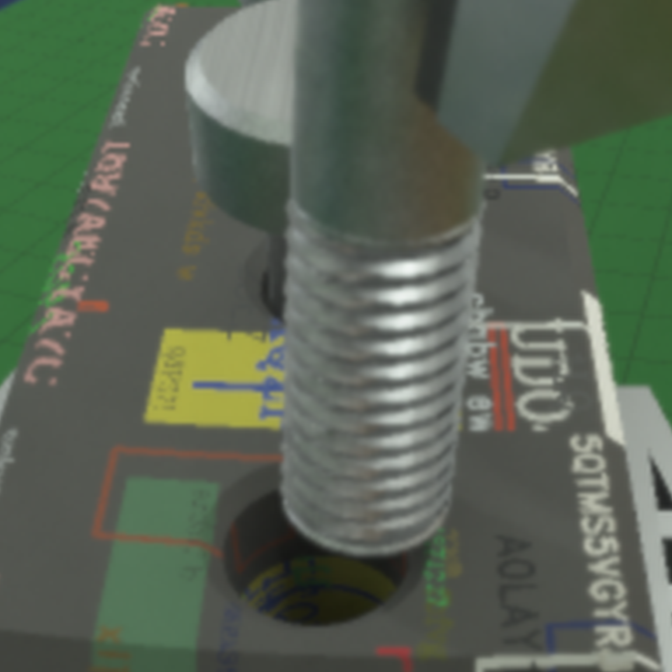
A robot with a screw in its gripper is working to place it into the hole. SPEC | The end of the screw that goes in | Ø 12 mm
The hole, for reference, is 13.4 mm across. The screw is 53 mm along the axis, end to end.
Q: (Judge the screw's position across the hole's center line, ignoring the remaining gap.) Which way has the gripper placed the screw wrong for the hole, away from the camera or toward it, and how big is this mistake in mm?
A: Away from the camera, 1.5 mm.

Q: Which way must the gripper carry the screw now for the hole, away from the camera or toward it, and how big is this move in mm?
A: Toward the camera, 1.5 mm.

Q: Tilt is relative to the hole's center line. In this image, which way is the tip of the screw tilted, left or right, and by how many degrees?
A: Left, 4 degrees

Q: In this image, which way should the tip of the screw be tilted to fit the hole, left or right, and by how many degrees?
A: Right, 4 degrees

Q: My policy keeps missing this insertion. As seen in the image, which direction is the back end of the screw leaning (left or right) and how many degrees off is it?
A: Right, 4 degrees

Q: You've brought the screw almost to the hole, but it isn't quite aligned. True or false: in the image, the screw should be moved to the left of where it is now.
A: True

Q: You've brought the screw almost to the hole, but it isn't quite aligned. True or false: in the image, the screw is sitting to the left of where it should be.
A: False

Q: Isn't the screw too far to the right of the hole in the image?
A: Yes

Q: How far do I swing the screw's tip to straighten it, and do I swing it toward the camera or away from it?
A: 7°, away from the camera

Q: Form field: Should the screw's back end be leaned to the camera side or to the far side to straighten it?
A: The back end should be leaned 7° to the camera side.

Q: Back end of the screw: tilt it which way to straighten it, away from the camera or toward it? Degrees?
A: Toward the camera, 7°
